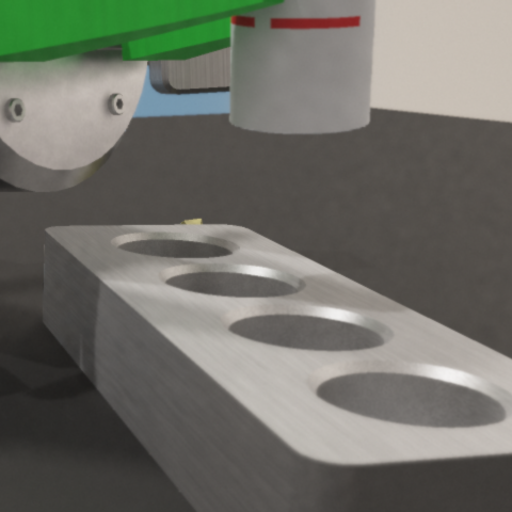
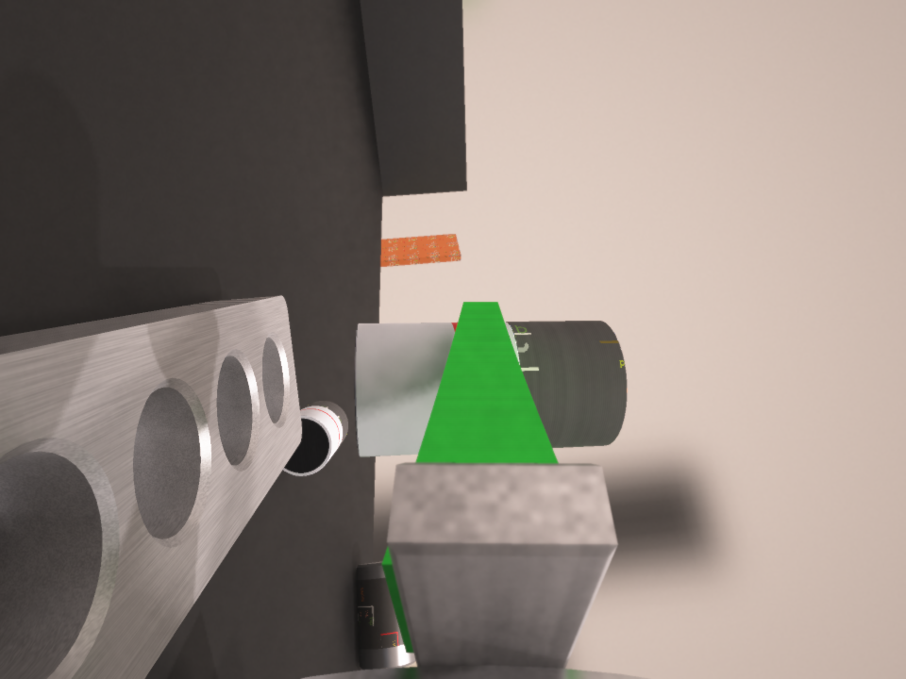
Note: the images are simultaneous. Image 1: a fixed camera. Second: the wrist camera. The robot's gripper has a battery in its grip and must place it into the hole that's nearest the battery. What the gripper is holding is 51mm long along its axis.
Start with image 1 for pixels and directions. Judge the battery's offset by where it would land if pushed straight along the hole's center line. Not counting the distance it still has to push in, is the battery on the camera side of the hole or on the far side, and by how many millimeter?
On the camera side, 4 mm.

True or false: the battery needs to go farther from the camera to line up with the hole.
True

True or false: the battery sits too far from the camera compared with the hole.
False

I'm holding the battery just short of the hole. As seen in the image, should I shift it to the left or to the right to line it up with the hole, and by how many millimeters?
To the left, 11 mm

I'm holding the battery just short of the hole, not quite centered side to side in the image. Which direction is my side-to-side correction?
Leftward.

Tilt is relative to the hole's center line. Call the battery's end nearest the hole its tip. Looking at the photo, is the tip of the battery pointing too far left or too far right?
It's pointing too far right.

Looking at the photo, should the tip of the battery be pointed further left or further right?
It should be pointed further left.

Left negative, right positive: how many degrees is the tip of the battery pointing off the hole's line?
3°

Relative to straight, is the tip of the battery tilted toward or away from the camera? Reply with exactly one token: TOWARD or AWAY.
AWAY

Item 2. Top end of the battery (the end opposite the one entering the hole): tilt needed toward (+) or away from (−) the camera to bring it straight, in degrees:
-5°
